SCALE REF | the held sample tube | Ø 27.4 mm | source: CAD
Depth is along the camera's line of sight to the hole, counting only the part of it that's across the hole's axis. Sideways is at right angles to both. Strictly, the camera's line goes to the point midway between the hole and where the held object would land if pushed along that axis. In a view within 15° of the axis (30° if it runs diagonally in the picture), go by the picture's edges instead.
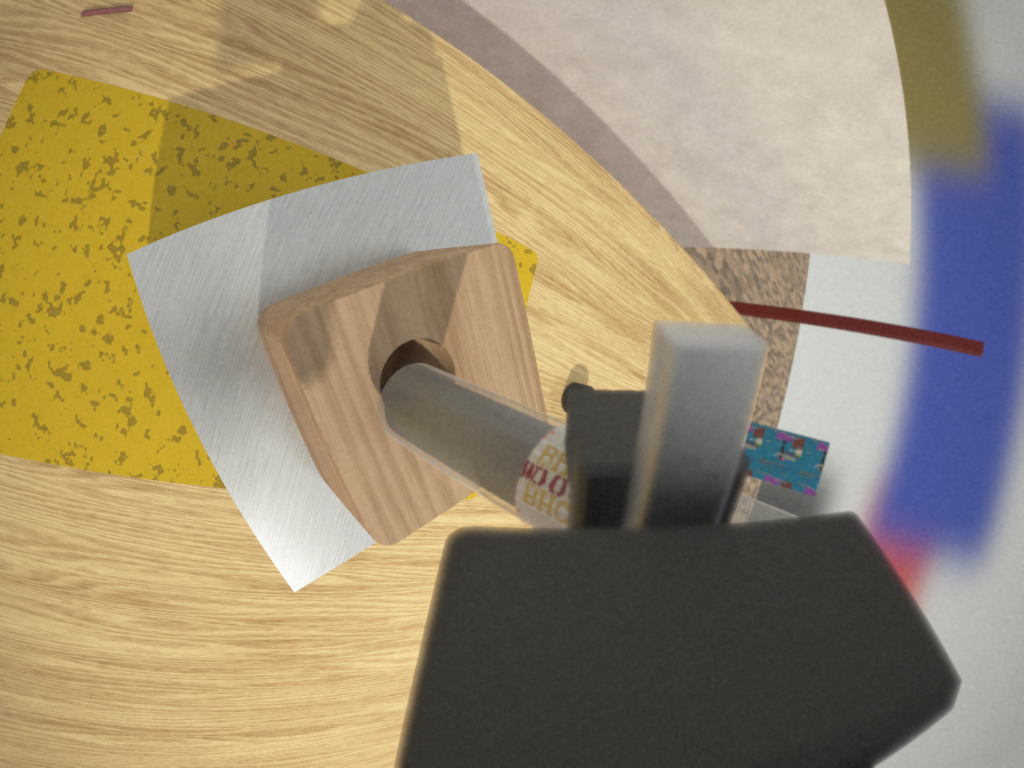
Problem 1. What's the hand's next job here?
Swing the held sample tube's tail end 2.4 deg toward the top of the picture and 10.3 deg nearer to the camera, pivoting on its tip. Shift the held sample tube 7.6 mm toward the top of the picture and 5.4 mm further from the camera. Then push it straight in.
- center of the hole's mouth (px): (419, 381)
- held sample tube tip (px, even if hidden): (410, 401)
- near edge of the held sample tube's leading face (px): (383, 391)
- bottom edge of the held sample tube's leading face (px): (395, 434)
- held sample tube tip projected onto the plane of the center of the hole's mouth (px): (399, 396)
